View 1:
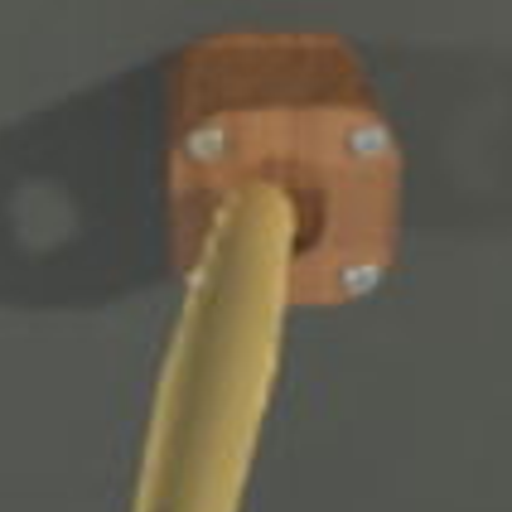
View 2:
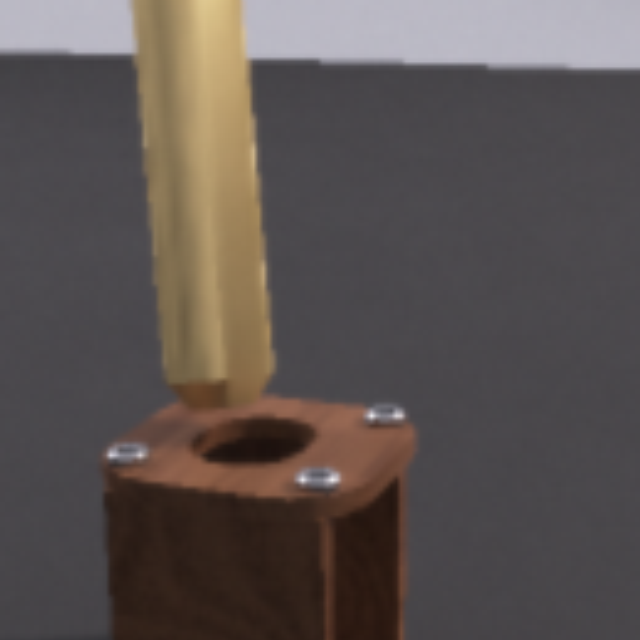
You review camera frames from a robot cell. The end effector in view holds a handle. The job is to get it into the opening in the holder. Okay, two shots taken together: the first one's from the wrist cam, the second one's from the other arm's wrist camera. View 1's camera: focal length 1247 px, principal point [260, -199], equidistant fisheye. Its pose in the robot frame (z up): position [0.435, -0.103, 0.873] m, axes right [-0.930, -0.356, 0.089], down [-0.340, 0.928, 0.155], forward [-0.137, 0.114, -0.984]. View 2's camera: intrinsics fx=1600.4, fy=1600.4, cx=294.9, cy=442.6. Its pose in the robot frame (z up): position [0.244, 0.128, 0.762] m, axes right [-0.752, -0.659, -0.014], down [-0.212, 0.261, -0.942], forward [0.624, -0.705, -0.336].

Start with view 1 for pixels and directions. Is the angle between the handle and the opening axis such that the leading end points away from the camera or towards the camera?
Away
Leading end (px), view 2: [222, 406]
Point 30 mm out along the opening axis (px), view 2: [248, 219]
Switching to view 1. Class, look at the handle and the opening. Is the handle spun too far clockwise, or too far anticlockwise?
clockwise
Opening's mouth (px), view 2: [253, 440]
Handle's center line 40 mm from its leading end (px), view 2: [196, 105]
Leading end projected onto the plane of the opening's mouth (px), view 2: [223, 435]
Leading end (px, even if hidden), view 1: [252, 220]
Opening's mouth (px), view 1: [278, 209]
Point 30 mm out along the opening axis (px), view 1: [300, 304]
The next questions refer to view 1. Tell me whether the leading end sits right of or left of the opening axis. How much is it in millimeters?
Left, 4 mm
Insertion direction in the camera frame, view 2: [0.01, 0.94, 0.34]
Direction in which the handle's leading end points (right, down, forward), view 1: [0.06, 0.04, 1.00]
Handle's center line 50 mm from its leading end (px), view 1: [226, 335]
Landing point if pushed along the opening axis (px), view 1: [250, 208]
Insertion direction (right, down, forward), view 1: [-0.09, -0.16, 0.98]
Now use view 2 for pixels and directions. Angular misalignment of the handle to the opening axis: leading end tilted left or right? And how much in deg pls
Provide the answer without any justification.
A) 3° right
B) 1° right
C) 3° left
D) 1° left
A
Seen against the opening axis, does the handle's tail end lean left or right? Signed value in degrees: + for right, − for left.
-3
